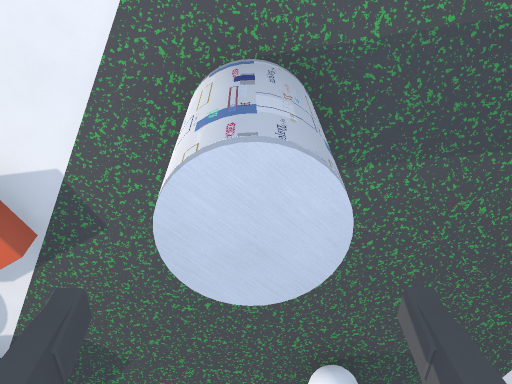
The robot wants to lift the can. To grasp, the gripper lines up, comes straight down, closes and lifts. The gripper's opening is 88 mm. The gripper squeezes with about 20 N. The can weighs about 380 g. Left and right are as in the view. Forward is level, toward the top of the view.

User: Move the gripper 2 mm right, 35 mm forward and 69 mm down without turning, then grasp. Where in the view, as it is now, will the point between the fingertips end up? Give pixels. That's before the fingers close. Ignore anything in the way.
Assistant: (251, 101)

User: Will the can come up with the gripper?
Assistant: No.

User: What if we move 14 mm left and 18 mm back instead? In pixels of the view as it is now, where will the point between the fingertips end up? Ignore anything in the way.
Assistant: (199, 346)

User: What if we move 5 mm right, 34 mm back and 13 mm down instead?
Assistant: (260, 346)

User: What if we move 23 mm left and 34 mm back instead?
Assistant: (175, 379)

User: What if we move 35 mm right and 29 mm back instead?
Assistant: (358, 367)

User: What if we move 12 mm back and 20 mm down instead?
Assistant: (246, 286)

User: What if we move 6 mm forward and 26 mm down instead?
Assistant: (245, 230)

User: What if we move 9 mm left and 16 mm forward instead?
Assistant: (209, 259)

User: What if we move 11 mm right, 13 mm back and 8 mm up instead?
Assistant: (283, 358)
